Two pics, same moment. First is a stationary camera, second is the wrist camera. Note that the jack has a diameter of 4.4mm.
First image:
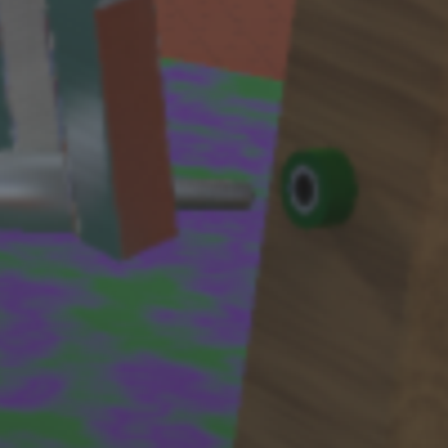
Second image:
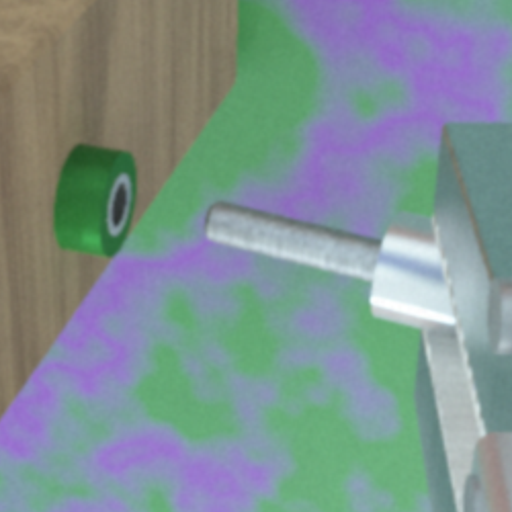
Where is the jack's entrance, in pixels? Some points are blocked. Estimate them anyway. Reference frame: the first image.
(304, 189)
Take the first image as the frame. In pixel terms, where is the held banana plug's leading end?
(248, 196)
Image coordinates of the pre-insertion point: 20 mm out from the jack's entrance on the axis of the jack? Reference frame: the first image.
(181, 201)
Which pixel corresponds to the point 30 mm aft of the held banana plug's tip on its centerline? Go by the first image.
(56, 191)
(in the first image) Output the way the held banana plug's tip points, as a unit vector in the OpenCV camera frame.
[0.73, 0.09, 0.68]
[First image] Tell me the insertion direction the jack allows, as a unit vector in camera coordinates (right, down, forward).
[0.73, 0.00, 0.69]
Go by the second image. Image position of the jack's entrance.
(119, 204)
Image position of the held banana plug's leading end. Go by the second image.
(209, 219)
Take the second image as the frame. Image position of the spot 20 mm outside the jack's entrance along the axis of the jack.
(317, 238)
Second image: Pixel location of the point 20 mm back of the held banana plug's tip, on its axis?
(409, 269)
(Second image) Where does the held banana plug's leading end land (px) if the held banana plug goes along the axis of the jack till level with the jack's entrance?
(119, 203)
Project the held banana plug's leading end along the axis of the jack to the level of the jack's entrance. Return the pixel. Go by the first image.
(304, 190)
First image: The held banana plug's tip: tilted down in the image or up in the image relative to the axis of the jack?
Down
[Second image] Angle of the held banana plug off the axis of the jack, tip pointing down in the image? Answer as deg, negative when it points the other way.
-4
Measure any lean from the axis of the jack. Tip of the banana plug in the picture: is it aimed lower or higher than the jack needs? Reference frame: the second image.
higher
